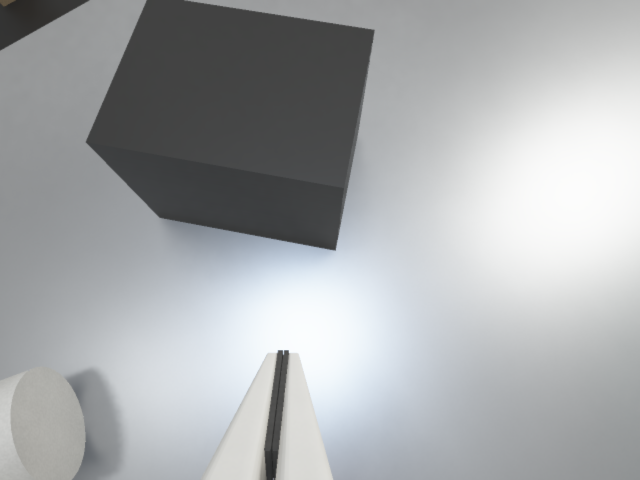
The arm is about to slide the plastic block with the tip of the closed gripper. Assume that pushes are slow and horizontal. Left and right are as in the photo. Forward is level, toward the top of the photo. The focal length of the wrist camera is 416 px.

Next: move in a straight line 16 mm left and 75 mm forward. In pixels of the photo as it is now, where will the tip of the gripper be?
[244, 139]

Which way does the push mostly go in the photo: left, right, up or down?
up

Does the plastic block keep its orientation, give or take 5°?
Yes
